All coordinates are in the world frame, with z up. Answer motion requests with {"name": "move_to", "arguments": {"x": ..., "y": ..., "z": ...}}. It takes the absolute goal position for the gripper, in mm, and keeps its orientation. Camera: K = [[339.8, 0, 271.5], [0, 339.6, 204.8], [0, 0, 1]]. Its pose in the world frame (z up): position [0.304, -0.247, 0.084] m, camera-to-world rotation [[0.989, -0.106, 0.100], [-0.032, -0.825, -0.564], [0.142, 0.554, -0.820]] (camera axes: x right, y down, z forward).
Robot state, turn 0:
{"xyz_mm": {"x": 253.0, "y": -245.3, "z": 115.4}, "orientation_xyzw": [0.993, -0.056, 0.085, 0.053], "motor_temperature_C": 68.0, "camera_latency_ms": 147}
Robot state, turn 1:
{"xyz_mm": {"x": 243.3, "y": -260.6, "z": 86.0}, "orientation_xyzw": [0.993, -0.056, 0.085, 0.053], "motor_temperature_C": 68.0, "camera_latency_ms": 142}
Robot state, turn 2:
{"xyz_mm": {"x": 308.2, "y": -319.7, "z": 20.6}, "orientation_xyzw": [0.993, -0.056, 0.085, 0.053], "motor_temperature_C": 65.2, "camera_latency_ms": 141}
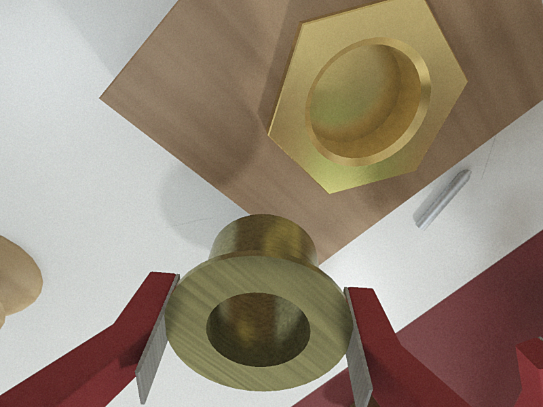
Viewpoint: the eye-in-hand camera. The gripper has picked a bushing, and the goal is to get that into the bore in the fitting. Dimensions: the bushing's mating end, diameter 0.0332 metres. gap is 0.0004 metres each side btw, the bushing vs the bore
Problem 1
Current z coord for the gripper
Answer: 20.6

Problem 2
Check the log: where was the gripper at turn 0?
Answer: {"x": 253.0, "y": -245.3, "z": 115.4}
